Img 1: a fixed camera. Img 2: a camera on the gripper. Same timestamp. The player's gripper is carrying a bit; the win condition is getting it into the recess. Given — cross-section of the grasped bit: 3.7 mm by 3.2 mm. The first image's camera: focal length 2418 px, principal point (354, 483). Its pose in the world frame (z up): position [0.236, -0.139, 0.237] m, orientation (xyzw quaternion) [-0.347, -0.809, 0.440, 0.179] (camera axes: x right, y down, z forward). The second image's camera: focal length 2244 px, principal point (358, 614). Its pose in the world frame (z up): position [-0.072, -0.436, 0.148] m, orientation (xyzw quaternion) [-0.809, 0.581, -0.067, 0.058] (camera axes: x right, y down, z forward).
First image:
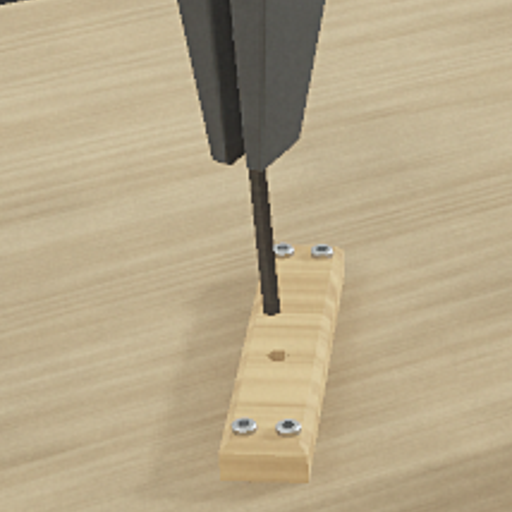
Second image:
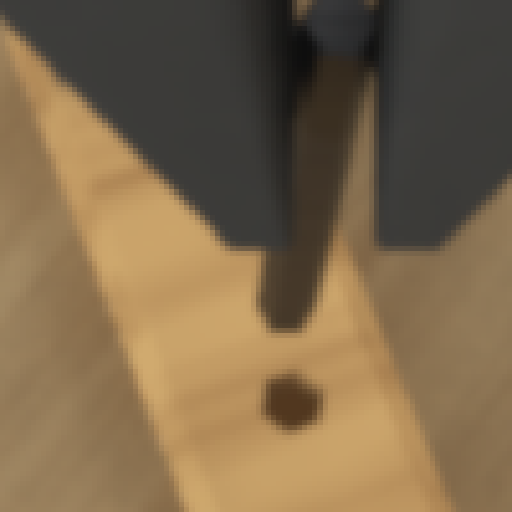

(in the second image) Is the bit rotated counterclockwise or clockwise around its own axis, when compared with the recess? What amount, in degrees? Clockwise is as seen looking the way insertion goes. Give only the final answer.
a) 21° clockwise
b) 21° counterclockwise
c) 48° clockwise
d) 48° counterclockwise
a

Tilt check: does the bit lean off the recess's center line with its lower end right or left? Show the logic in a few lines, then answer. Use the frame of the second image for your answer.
Lower end at (285, 308)
30 mm back along its center line: (325, 99)
If it were straight, that would be at (292, 112)
The difference has a component of 33.0 px right
At about 21.41 px/mm, that's 33.0 / 21.41 = 1.5 mm
Its back end leans asin(1.5 / 30) = 3° that way, so its lower end points left
=> Left

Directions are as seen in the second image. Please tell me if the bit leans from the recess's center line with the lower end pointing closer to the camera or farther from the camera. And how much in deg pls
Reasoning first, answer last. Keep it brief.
Lower end at (285, 308)
30 mm back along its center line: (325, 99)
If it were straight, that would be at (292, 112)
The difference has a component of 14.8 px farther from the camera
At about 20.24 px/mm, that's 14.8 / 20.24 = 0.7 mm
Its back end leans asin(0.7 / 30) = 1° that way, so its lower end points closer to the camera
=> Closer, 1°

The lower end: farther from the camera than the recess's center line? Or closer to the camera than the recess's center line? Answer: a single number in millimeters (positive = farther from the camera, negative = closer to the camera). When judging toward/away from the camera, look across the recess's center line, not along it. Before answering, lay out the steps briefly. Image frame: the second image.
The second image: lower end at (285, 308), recess at (292, 401)
The first image: lower end at (272, 312), recess at (278, 355)
Let g be the gap along the axis, d the offset away from the second image's camera, and s the offset to the right in the second image
s ≈ -0.6 mm
In the second image it looks 5.5 mm out along the axis: 0.26 g + 0.96 d + 0.01 s = 5.5
In the first image it looks 8.1 mm out along the axis: 0.86 g - 0.44 d + 0.25 s = 8.1
Solving: g = 11.0 mm, d = 2.8 mm
=> 2.8
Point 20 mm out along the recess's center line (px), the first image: (274, 261)
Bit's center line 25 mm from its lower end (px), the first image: (259, 190)
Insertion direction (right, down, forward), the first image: [0.02, 0.84, 0.55]
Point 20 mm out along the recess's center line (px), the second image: (297, 305)
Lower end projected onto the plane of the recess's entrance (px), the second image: (284, 360)
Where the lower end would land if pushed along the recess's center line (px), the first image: (274, 362)

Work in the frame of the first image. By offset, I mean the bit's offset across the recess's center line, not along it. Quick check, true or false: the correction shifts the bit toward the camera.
False

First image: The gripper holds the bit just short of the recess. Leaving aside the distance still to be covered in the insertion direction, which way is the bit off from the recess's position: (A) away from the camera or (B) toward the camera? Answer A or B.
B
